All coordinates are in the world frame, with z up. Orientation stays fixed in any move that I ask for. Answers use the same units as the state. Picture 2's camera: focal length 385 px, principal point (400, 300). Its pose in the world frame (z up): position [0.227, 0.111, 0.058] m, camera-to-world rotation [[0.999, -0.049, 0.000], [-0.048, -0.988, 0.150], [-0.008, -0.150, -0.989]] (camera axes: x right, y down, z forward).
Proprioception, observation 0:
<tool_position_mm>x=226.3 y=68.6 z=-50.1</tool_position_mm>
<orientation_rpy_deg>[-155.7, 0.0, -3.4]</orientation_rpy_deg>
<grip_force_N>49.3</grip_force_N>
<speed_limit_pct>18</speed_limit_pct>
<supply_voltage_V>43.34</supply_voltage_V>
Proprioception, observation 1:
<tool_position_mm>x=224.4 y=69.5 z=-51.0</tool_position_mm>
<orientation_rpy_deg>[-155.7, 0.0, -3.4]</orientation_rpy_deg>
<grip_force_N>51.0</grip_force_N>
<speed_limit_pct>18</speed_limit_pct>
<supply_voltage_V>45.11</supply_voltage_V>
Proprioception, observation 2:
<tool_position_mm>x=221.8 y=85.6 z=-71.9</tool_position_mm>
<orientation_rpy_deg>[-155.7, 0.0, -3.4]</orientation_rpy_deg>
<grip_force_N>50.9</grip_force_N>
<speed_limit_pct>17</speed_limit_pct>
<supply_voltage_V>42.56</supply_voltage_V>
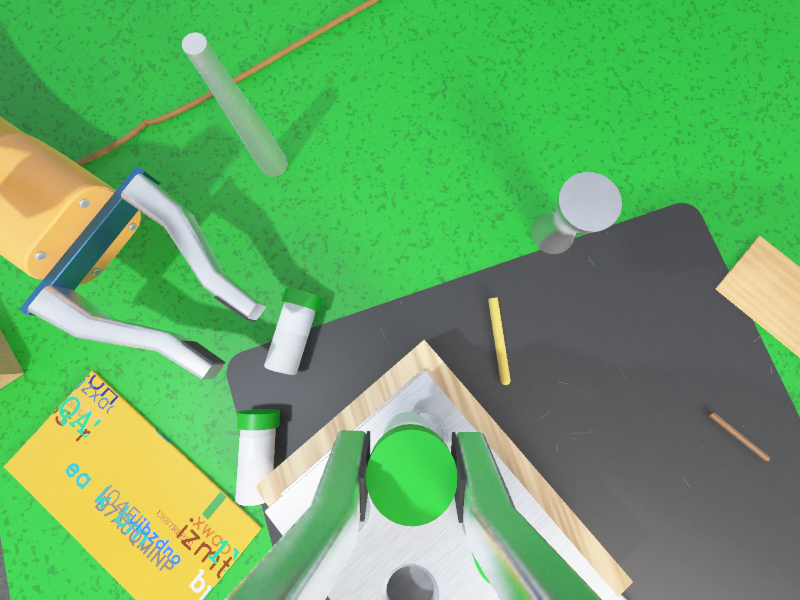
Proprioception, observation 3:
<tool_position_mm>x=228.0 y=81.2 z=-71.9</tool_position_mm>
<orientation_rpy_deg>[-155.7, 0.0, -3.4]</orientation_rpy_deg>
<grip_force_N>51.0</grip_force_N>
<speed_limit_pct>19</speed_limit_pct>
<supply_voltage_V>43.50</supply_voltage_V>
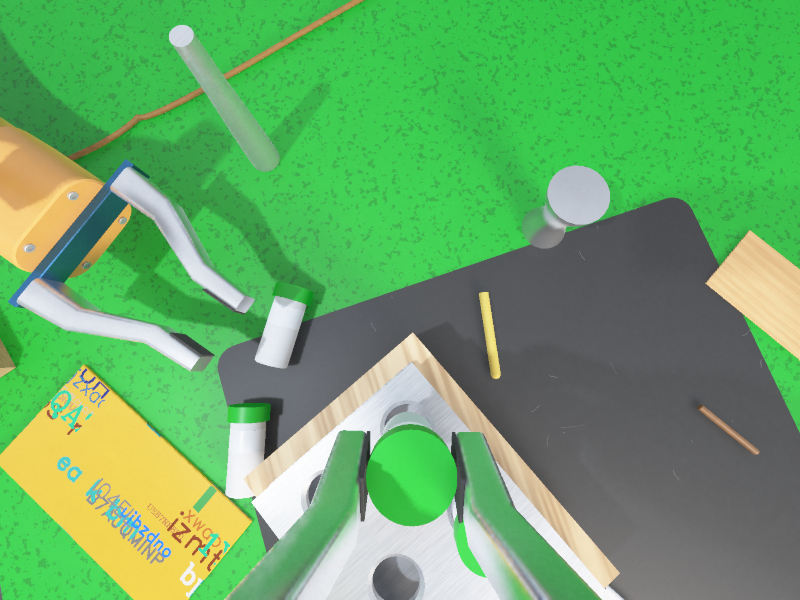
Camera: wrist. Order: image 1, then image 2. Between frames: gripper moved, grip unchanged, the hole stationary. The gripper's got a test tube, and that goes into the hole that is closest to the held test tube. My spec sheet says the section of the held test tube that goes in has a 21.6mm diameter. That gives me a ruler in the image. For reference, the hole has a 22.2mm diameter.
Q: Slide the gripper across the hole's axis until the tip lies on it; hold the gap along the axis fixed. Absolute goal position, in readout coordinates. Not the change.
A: x=228.0 y=81.3 z=-71.9
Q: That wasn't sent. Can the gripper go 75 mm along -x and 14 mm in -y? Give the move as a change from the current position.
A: x=-75.0 y=-14.0 z=0.0
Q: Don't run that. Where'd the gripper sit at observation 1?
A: x=224.4 y=69.5 z=-51.0
